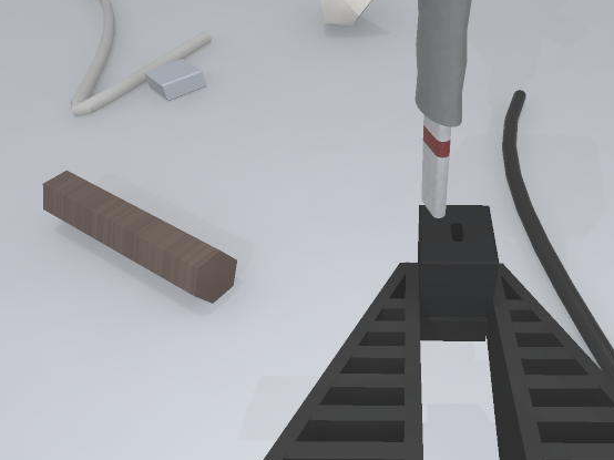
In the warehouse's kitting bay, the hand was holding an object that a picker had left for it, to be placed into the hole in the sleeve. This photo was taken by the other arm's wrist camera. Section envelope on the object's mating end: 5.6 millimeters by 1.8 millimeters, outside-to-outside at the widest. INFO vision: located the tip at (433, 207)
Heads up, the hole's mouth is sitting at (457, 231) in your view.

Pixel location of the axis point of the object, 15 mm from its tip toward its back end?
(438, 99)

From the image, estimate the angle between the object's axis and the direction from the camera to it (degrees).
55.6°

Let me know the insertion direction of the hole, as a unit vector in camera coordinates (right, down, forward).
[-0.01, 0.67, 0.74]

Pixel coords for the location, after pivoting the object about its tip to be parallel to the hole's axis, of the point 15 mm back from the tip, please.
(439, 100)

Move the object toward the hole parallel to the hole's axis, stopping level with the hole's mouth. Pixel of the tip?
(427, 311)

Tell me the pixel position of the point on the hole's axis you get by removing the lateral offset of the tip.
(467, 130)

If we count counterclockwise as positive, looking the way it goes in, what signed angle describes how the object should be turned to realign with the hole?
-21.6°

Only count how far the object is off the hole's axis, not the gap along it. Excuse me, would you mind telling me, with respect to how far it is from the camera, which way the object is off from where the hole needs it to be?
Too near the camera

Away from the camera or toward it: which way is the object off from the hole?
toward

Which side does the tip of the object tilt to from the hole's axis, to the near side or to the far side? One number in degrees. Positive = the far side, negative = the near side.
-0.8

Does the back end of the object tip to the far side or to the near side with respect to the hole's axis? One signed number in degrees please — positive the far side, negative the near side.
0.8

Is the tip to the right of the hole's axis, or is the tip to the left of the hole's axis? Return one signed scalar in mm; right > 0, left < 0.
-4
